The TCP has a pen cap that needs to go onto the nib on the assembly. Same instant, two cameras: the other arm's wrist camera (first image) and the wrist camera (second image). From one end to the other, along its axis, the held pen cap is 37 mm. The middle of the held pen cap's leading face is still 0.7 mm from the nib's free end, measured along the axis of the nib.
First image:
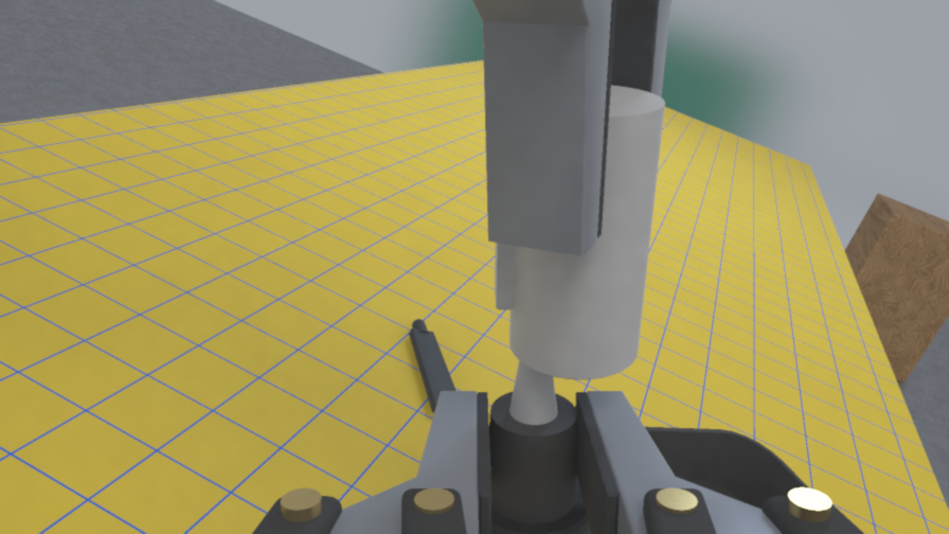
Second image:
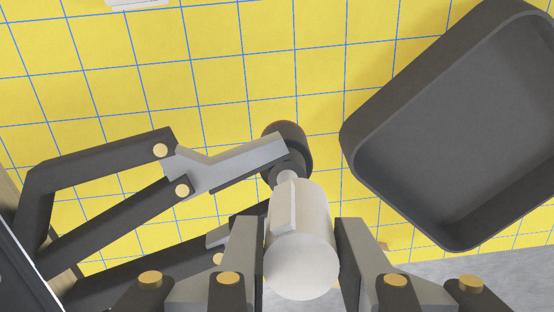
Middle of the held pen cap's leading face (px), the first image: (572, 345)
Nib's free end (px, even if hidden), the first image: (535, 352)
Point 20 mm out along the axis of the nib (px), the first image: (539, 226)
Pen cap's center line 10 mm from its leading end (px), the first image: (577, 286)
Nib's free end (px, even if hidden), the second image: (288, 190)
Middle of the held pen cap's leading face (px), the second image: (298, 204)
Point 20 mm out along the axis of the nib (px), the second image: (291, 216)
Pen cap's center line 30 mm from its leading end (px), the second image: (300, 252)
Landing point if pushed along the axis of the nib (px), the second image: (298, 204)
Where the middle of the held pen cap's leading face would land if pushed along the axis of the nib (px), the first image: (572, 349)
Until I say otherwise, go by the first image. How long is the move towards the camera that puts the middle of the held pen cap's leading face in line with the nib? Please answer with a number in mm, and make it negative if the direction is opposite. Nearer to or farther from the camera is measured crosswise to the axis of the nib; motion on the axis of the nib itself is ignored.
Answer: 1.6
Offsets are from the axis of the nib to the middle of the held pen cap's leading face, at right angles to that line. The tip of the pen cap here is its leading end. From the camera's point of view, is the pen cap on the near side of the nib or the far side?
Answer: The far side.
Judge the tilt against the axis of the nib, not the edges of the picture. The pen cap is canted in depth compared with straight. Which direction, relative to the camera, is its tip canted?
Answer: Away from the camera
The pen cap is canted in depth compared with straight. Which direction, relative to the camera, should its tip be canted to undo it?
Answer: Toward the camera
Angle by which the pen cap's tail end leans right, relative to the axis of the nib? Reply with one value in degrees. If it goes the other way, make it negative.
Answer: 1
